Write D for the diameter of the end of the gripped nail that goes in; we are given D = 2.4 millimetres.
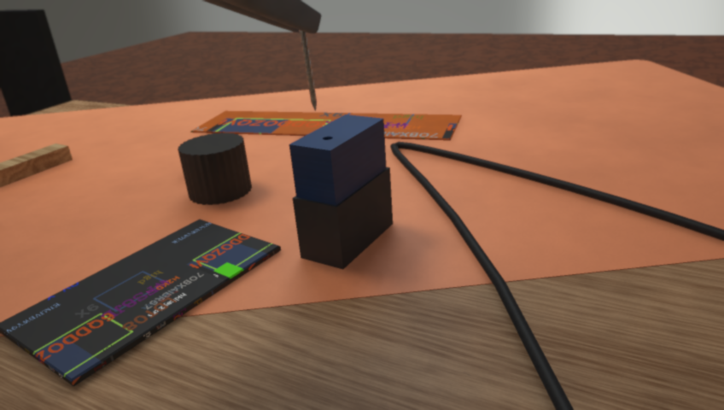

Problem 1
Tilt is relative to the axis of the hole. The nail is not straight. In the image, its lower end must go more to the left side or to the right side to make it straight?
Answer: left

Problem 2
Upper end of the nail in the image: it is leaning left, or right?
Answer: left

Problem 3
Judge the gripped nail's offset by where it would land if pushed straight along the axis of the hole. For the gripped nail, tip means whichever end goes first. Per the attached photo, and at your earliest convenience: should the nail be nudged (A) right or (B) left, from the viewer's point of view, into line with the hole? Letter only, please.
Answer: A
